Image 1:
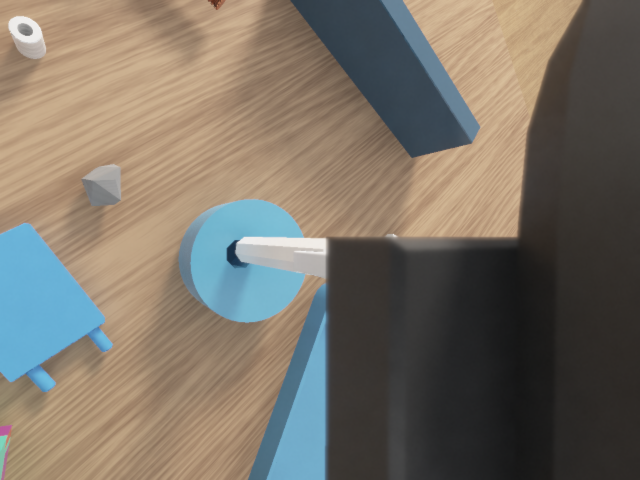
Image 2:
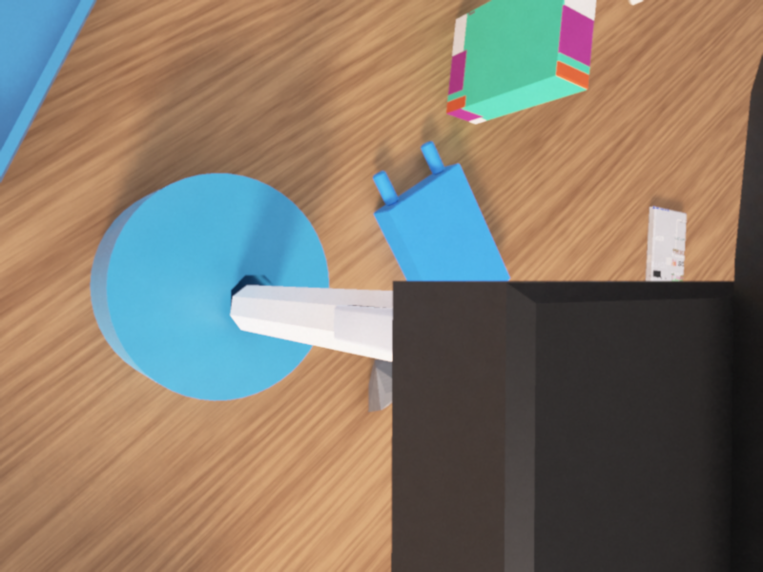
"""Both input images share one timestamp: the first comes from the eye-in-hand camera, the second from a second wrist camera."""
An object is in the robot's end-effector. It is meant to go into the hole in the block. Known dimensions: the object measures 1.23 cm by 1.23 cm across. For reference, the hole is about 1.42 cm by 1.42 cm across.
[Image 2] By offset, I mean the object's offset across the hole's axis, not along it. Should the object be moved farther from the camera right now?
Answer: Yes
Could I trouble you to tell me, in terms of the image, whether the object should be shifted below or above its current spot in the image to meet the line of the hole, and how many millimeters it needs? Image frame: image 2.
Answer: Above, 2.5 mm
